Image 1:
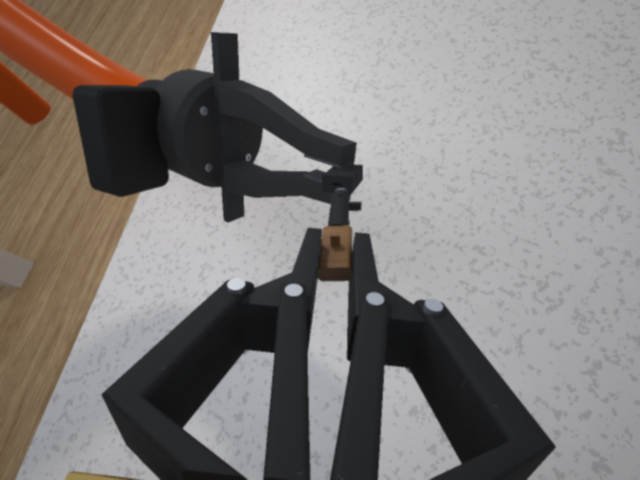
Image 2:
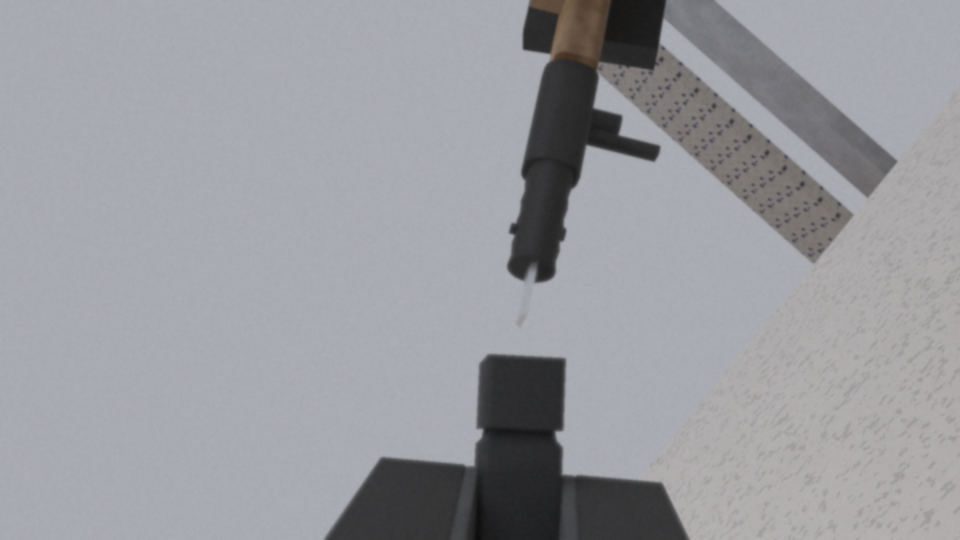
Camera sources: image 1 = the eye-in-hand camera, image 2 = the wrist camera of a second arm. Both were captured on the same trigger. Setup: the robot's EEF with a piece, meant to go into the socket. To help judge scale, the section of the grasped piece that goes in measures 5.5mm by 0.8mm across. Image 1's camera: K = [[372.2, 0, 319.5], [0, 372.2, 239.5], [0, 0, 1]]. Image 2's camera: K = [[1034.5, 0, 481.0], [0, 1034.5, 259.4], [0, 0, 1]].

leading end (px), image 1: [341, 188]
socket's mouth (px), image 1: [337, 184]
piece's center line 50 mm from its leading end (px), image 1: [335, 257]
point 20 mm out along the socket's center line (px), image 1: [323, 198]
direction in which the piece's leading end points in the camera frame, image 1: [0.08, -0.58, 0.81]
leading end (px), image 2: [520, 320]
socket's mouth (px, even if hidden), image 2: [520, 361]
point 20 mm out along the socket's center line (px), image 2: [527, 190]
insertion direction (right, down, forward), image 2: [-0.05, 0.98, -0.18]
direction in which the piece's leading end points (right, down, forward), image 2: [-0.20, 0.89, -0.41]
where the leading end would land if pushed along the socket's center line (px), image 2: [519, 363]
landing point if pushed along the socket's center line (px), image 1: [344, 185]

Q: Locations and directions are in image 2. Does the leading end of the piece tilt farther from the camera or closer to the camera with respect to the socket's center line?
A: closer

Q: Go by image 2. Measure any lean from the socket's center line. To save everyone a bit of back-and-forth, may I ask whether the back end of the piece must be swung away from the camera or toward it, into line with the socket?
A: Toward

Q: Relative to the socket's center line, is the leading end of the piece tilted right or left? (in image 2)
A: left

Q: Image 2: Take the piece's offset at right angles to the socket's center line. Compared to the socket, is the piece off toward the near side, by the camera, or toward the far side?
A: Toward the far side, 3.4 mm.

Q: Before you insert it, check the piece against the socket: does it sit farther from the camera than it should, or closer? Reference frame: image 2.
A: Farther
